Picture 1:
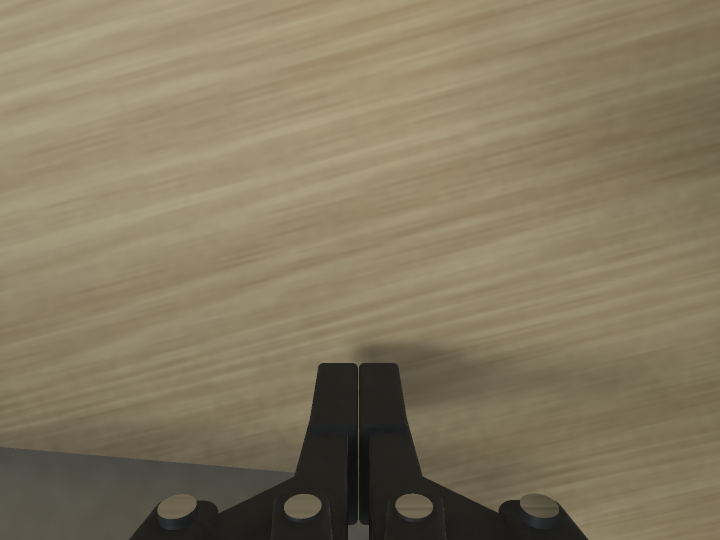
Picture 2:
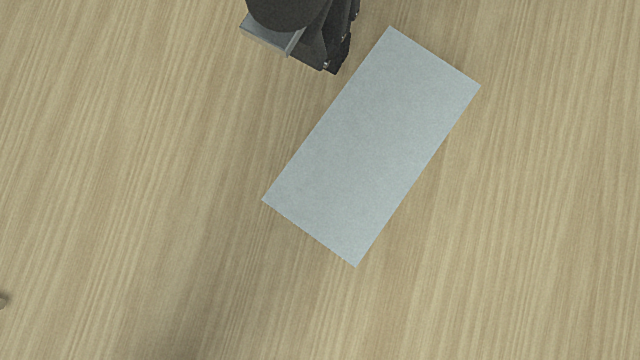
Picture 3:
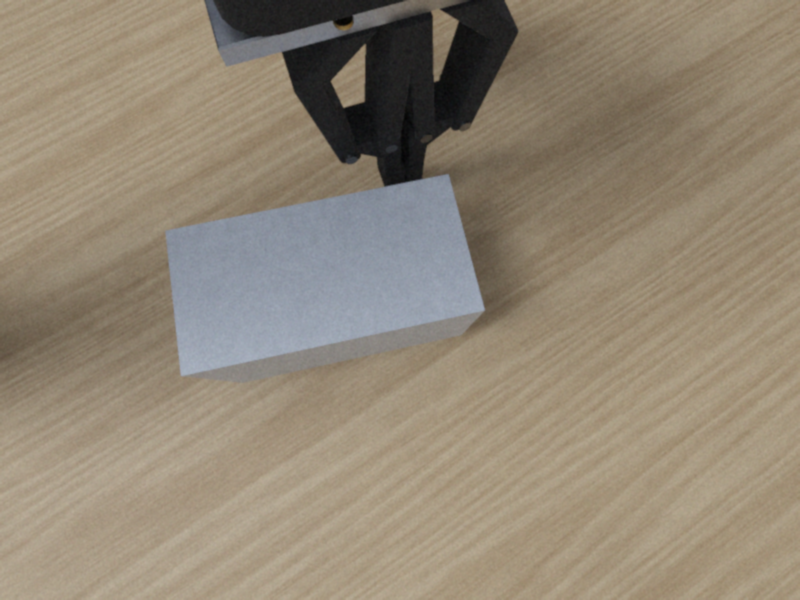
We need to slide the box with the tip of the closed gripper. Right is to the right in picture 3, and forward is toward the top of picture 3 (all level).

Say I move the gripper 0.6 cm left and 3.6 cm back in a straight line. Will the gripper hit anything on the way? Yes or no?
Yes
